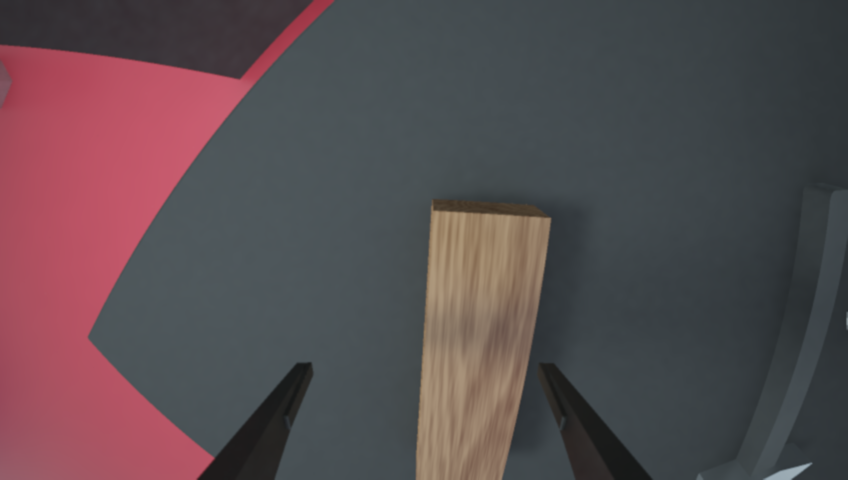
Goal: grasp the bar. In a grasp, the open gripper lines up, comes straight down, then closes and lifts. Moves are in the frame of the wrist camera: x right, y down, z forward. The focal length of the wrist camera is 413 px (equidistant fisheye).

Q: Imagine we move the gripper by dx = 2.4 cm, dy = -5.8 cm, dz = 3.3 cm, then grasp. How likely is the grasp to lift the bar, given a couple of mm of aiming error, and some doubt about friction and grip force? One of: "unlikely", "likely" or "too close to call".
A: too close to call
